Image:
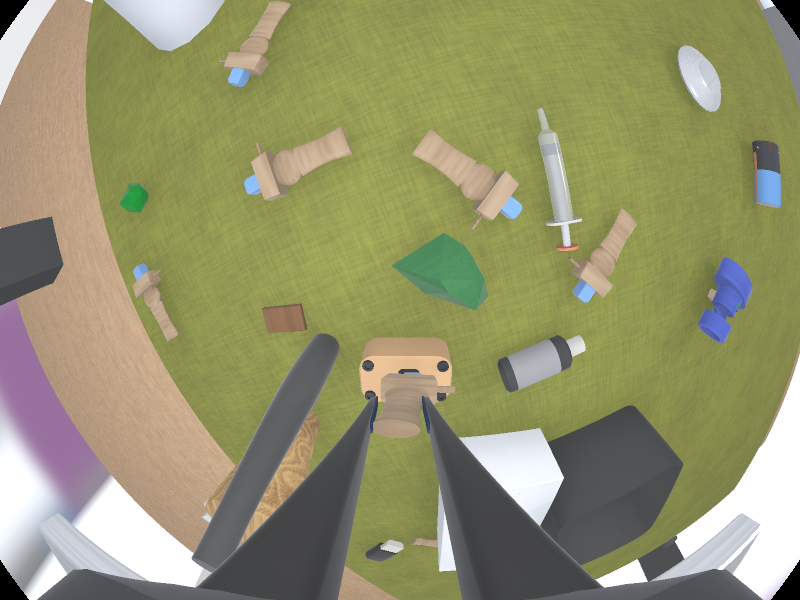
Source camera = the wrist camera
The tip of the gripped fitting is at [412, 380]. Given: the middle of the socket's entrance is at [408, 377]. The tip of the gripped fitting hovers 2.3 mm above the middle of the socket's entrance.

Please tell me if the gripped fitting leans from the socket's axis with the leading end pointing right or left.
Right
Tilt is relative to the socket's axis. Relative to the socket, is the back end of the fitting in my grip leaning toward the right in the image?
No
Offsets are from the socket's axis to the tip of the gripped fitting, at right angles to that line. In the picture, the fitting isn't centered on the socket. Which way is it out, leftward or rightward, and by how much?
Rightward, 2.2 mm
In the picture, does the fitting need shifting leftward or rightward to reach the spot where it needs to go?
It needs shifting leftward.
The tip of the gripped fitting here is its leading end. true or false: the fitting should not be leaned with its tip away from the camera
true
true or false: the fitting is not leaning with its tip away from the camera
false
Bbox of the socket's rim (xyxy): [398, 369, 419, 386]
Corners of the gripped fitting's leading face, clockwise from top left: [405, 373], [419, 373], [419, 386], [405, 386]
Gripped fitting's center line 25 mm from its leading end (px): [407, 394]
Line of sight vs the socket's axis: 33.0°
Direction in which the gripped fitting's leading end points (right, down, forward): [0.14, -0.01, 0.99]
